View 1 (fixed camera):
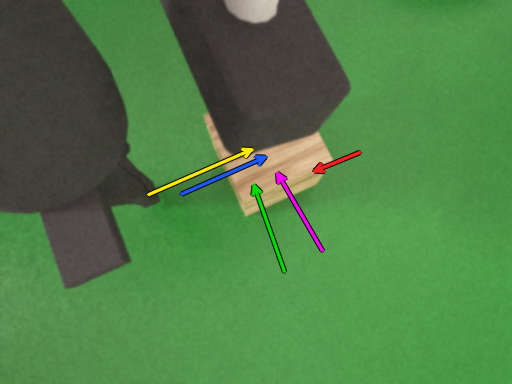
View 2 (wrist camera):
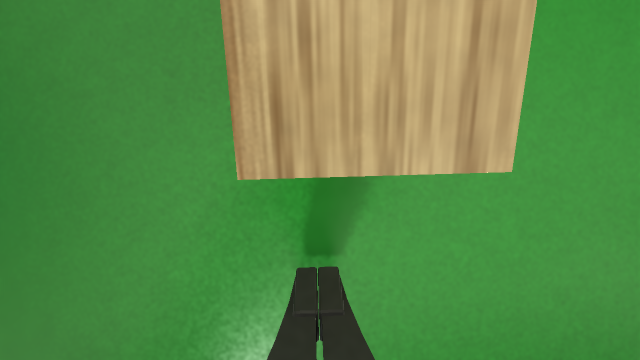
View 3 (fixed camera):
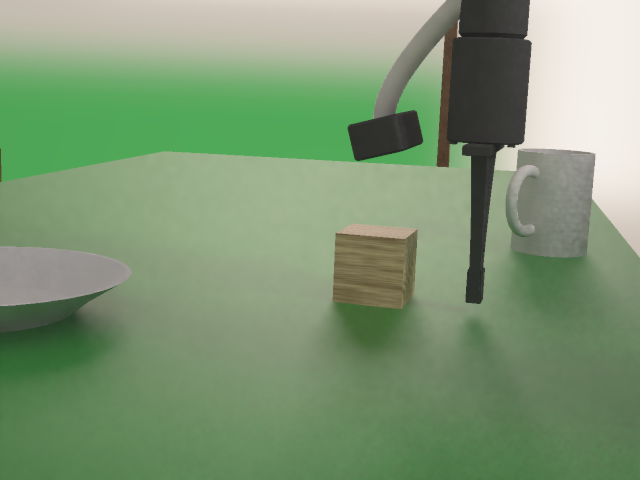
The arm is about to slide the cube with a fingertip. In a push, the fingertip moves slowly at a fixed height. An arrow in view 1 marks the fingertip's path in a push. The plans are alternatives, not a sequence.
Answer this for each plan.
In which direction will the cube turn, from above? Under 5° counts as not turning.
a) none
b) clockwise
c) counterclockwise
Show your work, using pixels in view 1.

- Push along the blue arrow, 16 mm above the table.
Center of mass: [265, 153]
Path: [181, 193] to [264, 157]
The line of the push goes through the center of mass.
That leaves almost no lever to turn it.
Answer: a

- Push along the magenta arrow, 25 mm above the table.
Center of mass: [265, 153]
Path: [322, 250] to [277, 173]
The line of the push goes through the center of mass.
That leaves almost no lever to turn it.
Answer: a
